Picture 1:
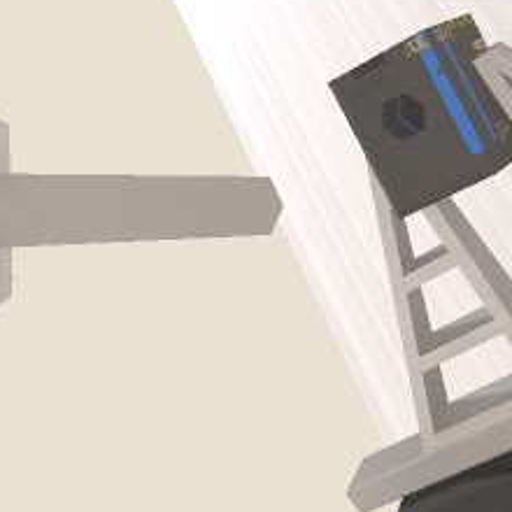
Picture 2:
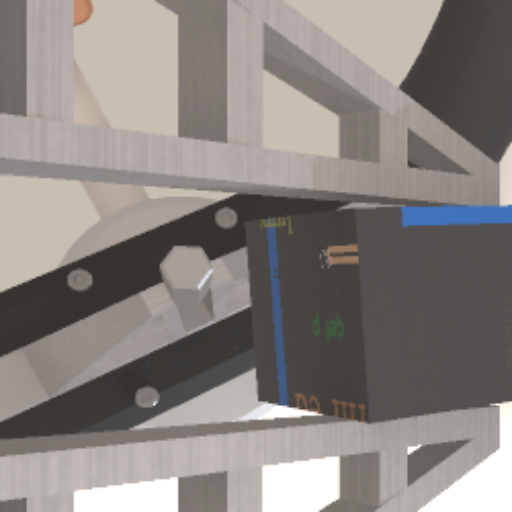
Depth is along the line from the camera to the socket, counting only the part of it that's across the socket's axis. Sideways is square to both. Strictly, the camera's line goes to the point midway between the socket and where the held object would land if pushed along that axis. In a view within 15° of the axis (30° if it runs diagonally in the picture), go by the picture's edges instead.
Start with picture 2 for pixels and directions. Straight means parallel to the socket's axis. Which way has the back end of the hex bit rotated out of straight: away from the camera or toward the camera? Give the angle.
Away from the camera, 17°

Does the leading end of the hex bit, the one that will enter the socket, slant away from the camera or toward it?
toward

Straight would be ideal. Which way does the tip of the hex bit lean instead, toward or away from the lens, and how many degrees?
Toward the lens, 17°

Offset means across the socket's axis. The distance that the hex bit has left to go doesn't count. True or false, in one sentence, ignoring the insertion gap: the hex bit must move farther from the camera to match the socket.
True, it must move farther from the camera.

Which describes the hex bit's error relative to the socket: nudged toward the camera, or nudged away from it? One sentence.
It's nudged toward the camera.

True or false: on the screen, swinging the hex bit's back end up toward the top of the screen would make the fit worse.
False

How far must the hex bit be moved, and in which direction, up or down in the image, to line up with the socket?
4.4 mm down
